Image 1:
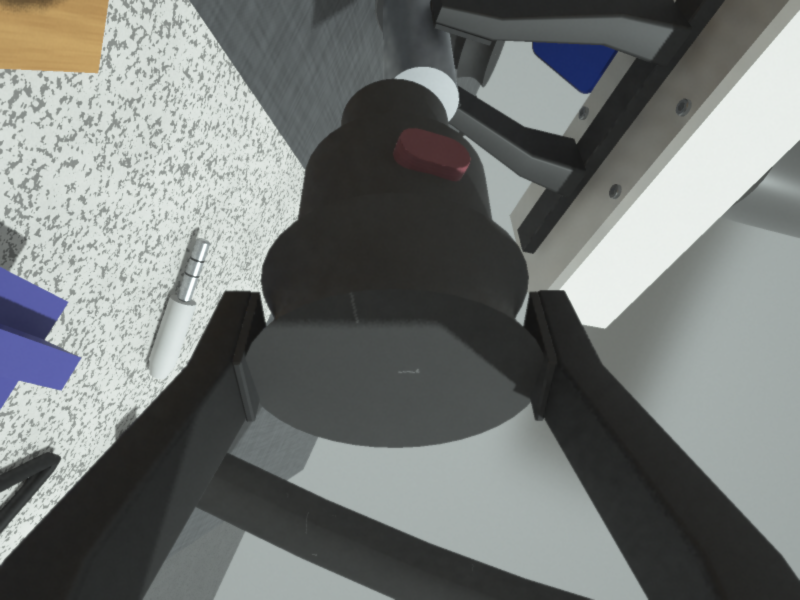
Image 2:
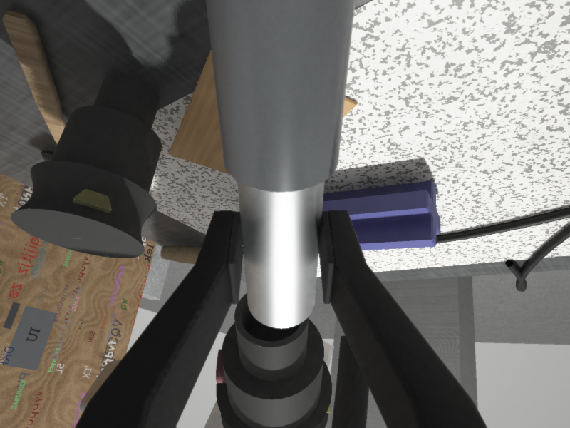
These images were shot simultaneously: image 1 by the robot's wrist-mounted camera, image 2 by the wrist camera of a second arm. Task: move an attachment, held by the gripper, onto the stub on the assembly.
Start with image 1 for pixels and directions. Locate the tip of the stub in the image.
[421, 101]

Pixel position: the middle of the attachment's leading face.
[394, 126]

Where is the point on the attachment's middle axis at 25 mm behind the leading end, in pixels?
[394, 196]

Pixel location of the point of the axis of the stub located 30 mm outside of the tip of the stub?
[427, 173]

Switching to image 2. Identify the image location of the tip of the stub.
[281, 299]

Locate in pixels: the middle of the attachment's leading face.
[271, 313]

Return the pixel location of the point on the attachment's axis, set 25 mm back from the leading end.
[273, 350]

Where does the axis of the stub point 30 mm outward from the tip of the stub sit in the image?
[281, 352]

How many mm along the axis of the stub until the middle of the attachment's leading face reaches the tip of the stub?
20 mm

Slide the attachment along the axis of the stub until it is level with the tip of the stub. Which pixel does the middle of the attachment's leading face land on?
[270, 276]

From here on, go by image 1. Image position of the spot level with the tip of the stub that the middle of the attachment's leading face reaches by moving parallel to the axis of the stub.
[393, 81]

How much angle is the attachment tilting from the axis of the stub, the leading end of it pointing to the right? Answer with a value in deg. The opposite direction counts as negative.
1

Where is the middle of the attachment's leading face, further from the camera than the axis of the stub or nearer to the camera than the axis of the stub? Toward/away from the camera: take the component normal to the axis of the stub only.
nearer

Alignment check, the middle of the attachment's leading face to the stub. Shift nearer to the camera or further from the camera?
further

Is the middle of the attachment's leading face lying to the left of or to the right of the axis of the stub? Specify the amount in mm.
7 mm left

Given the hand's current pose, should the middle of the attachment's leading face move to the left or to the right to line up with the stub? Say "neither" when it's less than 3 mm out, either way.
right

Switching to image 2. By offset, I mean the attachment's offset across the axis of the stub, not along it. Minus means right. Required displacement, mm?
-3 mm
